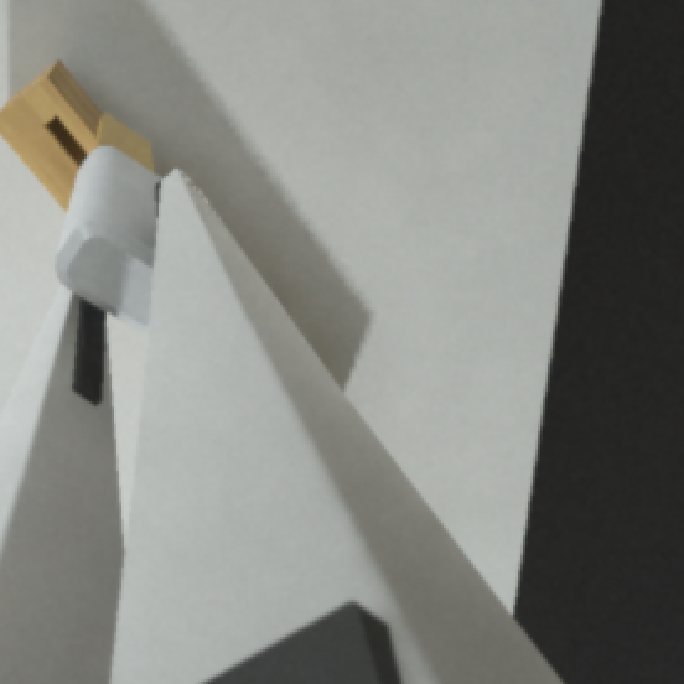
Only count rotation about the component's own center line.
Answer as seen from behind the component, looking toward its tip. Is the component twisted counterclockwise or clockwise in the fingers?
counterclockwise
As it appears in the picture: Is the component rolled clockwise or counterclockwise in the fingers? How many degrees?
11.3 degrees counterclockwise
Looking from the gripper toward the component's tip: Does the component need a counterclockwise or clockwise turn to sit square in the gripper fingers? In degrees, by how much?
11.3 degrees clockwise
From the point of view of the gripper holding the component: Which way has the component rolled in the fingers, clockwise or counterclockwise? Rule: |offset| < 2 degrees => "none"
counterclockwise
